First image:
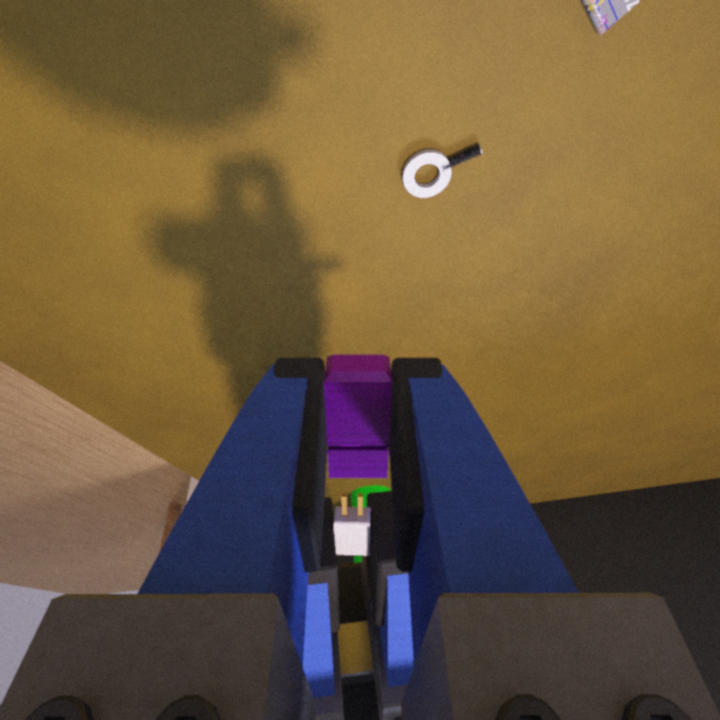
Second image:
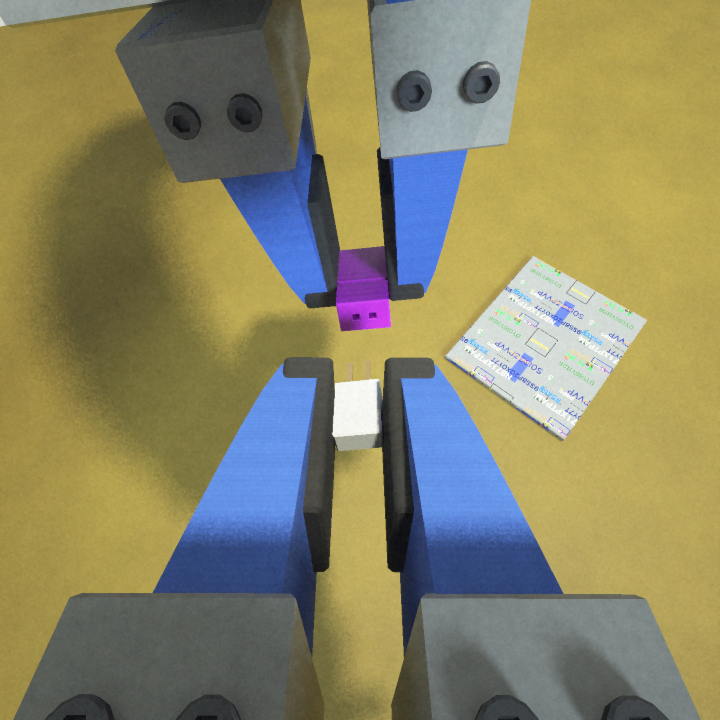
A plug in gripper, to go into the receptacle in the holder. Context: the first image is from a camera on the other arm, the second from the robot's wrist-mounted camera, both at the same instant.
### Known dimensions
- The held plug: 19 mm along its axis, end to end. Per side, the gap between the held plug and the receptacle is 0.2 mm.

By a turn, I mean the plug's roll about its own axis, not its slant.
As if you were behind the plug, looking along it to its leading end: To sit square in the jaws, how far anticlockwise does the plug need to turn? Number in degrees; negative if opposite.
-8

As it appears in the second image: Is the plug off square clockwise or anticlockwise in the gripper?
Anticlockwise
